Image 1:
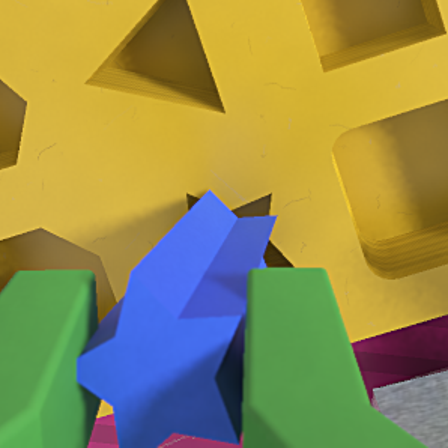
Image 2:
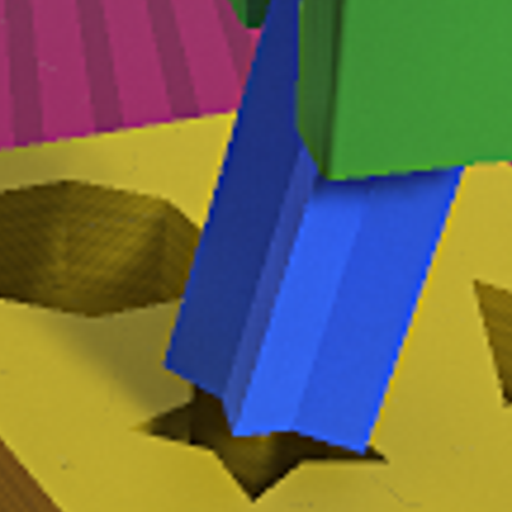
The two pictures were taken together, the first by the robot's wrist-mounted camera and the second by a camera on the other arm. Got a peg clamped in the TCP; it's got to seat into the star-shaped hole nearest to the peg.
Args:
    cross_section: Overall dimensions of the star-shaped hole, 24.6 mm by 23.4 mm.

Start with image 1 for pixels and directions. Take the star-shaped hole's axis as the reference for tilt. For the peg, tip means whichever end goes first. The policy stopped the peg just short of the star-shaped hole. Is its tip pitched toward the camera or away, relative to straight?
Its tip is pitched away from the camera.

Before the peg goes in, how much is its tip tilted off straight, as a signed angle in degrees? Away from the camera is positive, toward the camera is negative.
+11°

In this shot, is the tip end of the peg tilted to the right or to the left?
It's tilted to the right.

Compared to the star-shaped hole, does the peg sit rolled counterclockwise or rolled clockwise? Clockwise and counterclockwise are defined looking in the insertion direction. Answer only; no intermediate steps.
Clockwise

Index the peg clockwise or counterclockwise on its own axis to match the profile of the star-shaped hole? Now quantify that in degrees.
Counterclockwise, 18°

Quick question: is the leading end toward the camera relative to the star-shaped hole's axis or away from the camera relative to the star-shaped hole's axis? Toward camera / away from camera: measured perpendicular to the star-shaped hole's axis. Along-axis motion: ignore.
Toward

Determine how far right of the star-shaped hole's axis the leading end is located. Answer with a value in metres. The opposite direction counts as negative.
0.000

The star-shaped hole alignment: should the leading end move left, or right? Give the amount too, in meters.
0.000 m
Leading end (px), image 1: (226, 251)
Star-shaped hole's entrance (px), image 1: (229, 249)
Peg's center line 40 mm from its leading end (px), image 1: (166, 359)
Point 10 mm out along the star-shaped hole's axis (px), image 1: (224, 280)
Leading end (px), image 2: (274, 398)
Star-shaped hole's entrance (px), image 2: (261, 421)
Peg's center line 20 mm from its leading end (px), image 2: (337, 204)
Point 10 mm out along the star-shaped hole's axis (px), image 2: (273, 331)
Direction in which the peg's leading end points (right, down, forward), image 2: [-0.28, 0.87, 0.40]
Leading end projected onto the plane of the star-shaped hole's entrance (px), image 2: (271, 419)
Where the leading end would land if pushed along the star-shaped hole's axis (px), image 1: (228, 244)

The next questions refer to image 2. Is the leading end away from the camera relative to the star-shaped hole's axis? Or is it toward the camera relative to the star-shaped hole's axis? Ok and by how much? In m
Away, 0.001 m
